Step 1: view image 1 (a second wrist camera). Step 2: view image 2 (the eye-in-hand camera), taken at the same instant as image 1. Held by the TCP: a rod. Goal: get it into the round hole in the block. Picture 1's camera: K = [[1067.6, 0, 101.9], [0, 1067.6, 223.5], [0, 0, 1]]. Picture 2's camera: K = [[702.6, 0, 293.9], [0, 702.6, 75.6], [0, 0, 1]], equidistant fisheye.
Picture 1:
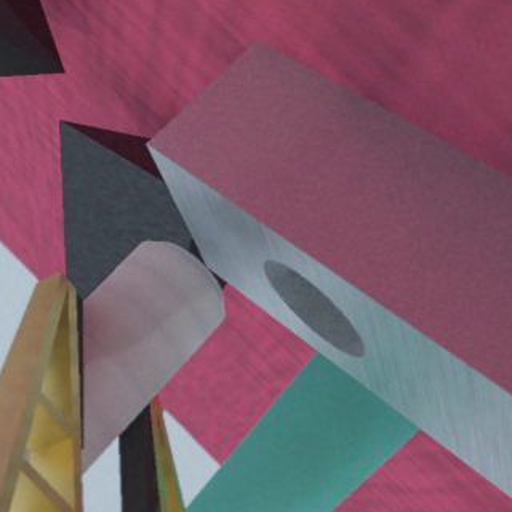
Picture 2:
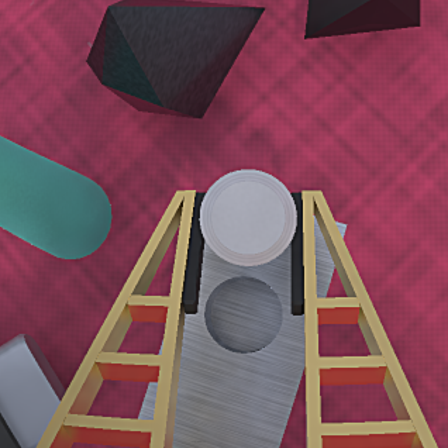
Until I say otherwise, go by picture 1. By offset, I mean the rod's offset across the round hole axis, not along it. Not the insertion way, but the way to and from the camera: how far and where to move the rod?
14.6 mm closer to the camera
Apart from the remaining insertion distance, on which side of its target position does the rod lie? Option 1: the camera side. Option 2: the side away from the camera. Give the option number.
2
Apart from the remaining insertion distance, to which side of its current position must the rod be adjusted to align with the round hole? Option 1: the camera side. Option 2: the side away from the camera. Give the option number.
1
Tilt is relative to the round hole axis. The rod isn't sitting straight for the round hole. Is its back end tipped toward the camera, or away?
Toward
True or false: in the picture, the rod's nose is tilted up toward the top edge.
True
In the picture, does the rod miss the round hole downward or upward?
It misses upward in the picture.
